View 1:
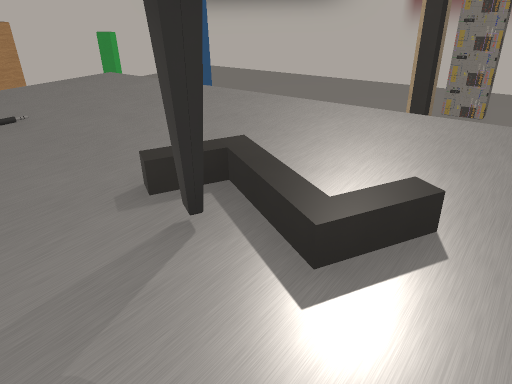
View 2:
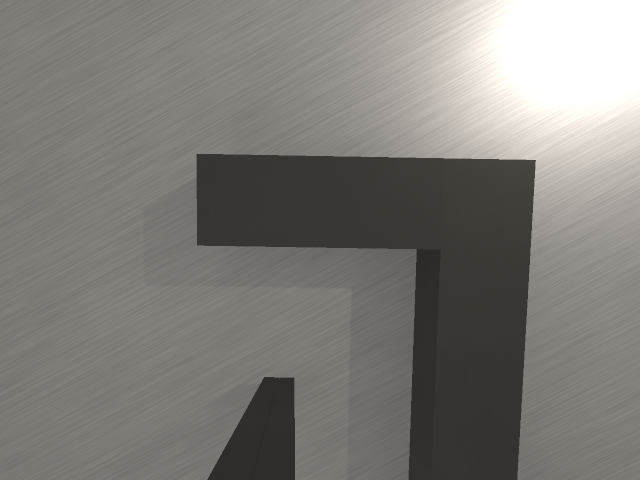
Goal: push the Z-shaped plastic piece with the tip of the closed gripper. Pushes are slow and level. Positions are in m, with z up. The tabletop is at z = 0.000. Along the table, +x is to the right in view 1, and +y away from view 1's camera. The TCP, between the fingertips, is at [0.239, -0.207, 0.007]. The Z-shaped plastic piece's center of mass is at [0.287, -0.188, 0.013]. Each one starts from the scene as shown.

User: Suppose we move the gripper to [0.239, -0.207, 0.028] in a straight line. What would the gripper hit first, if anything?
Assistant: Nothing

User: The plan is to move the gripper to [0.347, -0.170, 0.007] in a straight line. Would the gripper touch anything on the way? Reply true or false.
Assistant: true

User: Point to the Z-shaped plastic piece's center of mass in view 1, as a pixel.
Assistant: [271, 186]

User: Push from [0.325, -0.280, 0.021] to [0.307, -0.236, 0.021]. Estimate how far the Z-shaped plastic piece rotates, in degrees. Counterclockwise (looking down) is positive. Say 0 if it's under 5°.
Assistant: 0

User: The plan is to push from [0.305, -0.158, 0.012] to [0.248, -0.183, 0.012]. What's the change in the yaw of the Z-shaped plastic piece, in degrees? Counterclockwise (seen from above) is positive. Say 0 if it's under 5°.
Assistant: 22

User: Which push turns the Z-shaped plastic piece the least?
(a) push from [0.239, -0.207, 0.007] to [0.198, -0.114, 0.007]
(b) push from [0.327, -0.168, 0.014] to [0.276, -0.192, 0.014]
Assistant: (b)

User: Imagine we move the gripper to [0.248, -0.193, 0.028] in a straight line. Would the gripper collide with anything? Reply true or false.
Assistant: false

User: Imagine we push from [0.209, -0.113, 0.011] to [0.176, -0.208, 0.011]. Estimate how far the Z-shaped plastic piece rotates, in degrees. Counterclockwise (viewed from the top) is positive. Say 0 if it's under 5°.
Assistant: 25

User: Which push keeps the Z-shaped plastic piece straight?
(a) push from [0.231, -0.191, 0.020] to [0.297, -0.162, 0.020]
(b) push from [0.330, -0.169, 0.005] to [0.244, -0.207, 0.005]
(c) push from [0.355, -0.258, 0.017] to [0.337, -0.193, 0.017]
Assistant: (b)

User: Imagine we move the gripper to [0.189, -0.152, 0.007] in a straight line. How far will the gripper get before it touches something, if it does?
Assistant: About 0.041 m

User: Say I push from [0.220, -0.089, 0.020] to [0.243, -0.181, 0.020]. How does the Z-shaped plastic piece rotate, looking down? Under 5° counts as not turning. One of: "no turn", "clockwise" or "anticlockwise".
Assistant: anticlockwise

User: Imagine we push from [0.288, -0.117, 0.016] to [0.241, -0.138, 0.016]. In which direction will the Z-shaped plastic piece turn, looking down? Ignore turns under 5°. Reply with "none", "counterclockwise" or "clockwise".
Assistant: counterclockwise

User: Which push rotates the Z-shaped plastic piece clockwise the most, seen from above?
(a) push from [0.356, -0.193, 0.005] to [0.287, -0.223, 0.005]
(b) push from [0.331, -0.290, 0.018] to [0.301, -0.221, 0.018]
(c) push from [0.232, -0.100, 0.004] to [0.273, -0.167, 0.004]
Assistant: (a)
